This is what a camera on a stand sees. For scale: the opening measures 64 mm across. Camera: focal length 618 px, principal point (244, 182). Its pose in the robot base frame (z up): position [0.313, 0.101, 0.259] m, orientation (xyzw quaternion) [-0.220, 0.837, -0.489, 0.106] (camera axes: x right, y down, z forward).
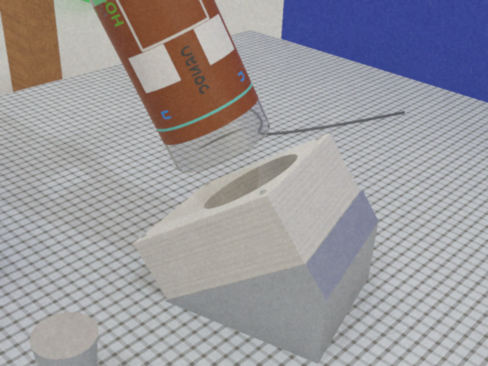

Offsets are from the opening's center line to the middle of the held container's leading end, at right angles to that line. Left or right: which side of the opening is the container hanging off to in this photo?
left
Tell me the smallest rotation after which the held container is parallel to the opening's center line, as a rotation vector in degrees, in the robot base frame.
[4, 8, -3]
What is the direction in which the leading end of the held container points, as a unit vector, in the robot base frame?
[-0.46, -0.09, -0.88]
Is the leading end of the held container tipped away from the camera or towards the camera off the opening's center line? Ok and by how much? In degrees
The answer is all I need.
Away, 9°
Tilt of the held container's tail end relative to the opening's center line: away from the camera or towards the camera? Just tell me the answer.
Towards
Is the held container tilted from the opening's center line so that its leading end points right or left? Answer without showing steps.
Left
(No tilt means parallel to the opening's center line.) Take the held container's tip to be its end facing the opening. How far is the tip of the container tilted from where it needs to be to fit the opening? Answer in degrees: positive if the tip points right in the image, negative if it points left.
-3°
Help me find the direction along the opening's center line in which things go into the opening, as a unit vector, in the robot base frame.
[-0.58, 0.00, -0.81]
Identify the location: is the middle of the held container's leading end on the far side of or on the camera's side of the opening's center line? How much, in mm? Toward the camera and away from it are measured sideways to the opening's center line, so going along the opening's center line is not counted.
Can't tell exactly from this view: somewhere between 2.0 mm to the far side and 16.0 mm to the far side. A closer look or another angle would help.
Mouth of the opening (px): (250, 180)
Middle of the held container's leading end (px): (224, 147)
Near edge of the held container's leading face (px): (230, 160)
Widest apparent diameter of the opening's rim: 107 px
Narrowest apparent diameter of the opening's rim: 19 px
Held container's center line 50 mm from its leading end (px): (187, 71)
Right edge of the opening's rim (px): (296, 154)
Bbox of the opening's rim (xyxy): [203, 154, 297, 208]
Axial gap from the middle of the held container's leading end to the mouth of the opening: 24.5 mm
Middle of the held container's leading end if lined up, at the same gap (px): (230, 145)
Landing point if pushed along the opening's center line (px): (243, 182)
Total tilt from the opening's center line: 9°
